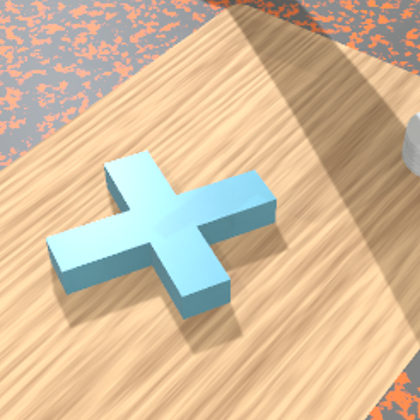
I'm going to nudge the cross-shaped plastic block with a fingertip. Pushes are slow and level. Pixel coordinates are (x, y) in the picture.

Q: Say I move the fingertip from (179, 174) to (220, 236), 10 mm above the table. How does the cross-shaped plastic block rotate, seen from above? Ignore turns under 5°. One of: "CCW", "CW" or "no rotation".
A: CW
